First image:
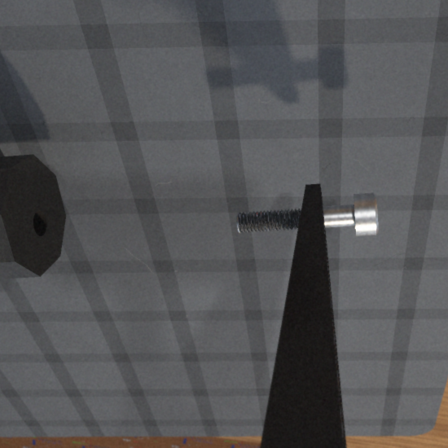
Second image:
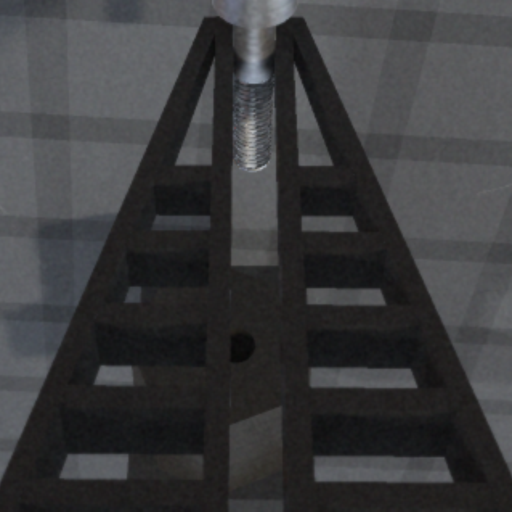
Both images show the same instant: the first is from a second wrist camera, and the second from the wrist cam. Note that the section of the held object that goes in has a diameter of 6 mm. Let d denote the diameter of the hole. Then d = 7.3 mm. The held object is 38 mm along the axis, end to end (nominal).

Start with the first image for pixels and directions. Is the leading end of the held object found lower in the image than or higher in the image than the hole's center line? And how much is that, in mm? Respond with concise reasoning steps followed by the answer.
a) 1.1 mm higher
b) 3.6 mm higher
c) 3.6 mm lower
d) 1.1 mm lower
Tip at (238, 222), hole at (40, 223)
Gap along the axis ≈ 56.7 mm
Pushed straight in, it lands at (40, 236)
Its miss has a component of 12.6 px toward the bottom of the picture
Scale that way ≈ 3.54 px/mm
Offset = 12.6 / 3.54 = 3.6 mm
So: c
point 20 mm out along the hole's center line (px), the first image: (108, 218)
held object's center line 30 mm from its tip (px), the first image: (347, 215)
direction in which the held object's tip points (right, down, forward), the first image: [-0.99, 0.07, 0.08]
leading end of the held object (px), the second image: (251, 157)
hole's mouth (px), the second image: (235, 345)
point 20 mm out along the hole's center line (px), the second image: (236, 283)
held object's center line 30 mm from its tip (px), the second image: (254, 9)
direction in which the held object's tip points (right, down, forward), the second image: [0.00, 0.72, 0.70]
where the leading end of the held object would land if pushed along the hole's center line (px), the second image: (247, 359)

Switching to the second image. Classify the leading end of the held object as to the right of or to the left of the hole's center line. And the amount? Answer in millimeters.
right, 2.2 mm
